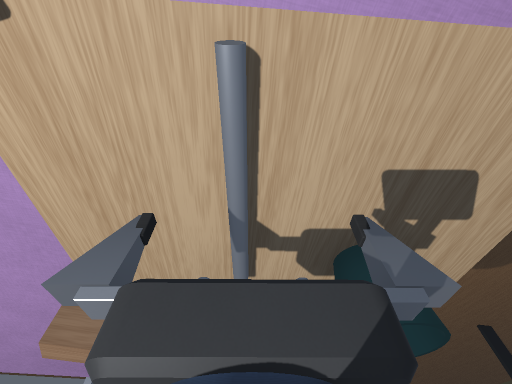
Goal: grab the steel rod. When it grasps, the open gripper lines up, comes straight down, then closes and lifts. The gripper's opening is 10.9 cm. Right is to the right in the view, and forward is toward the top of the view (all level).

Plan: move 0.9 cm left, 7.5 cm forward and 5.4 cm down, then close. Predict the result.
It swings in the fingers, since they grip too far from its center of mass.

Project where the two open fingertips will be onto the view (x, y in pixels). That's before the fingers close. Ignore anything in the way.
[133, 45] and [337, 48]

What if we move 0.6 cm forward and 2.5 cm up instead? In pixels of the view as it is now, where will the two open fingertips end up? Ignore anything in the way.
[135, 247] and [369, 248]

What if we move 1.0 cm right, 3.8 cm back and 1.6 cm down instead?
[190, 239] and [344, 240]
